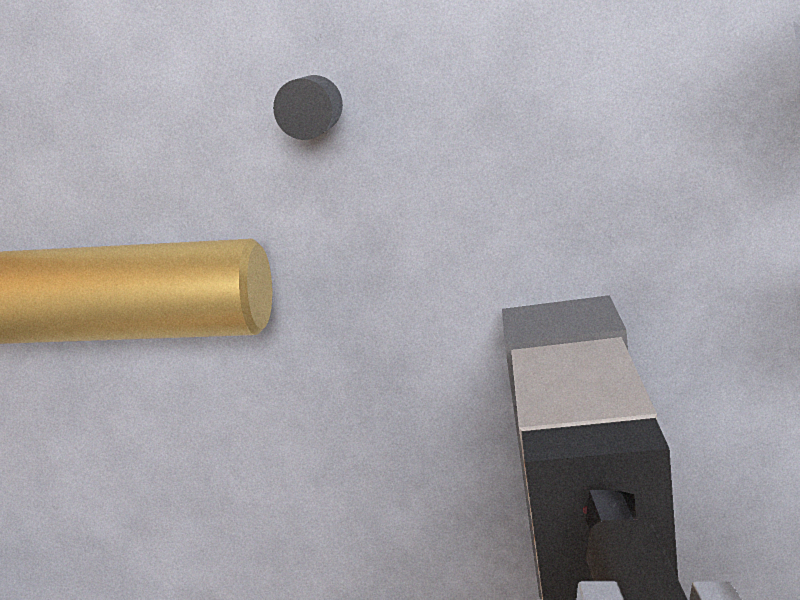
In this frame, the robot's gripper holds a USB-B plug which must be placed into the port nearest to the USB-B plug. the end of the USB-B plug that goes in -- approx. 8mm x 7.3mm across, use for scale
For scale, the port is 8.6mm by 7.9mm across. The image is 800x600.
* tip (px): (603, 503)
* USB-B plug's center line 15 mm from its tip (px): (623, 552)
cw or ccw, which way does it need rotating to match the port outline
ccw
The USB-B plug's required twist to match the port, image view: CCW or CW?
CCW
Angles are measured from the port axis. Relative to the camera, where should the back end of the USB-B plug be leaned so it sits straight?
Toward the camera
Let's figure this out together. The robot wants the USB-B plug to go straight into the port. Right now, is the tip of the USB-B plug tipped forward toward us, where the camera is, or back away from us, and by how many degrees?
Forward toward us, 8 degrees.
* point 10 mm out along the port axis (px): (625, 533)
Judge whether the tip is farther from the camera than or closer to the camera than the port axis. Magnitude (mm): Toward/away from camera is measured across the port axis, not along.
5.3 mm closer
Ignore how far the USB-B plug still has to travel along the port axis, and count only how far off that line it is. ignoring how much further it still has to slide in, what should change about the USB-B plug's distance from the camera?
make it farther
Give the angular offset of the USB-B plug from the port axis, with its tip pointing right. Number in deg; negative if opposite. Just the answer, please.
-5
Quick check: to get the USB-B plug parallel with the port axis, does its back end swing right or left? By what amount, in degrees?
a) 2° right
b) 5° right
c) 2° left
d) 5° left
d
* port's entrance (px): (617, 507)
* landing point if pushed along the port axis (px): (600, 490)
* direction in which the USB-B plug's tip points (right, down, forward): [-0.02, -0.43, 0.90]
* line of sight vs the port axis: 35°
